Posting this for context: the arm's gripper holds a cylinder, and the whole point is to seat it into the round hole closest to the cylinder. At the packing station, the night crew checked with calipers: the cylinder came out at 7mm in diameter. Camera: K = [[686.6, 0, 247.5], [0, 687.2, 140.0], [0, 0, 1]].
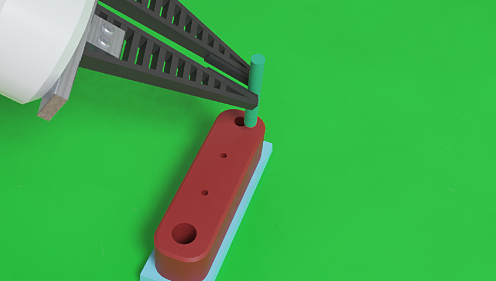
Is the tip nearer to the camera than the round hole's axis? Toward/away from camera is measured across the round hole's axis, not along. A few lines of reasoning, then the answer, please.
Tip at (250, 122), round hole at (240, 121)
Gap along the axis ≈ 7.9 mm
Pushed straight in, it lands at (248, 131)
Its miss has a component of 8.8 px nearer to the camera
Scale that way ≈ 1.33 px/mm
Offset = 8.8 / 1.33 = 6.6 mm
Answer: yes
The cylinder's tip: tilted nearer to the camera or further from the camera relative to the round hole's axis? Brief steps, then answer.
Tip at (250, 122)
50 mm back along its center line: (257, 63)
If it were straight, that would be at (258, 55)
The difference has a component of 7.9 px nearer to the camera
At about 1.39 px/mm, that's 7.9 / 1.39 = 5.7 mm
Its back end leans asin(5.7 / 50) = 7° that way, so its tip points further from the camera
Answer: further
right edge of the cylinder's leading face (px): (256, 122)
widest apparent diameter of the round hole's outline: 13 px
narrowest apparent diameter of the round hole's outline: 10 px
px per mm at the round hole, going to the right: 1.8
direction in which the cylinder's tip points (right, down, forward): [-0.07, 0.55, 0.83]
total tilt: 7°
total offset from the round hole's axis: 8.6 mm
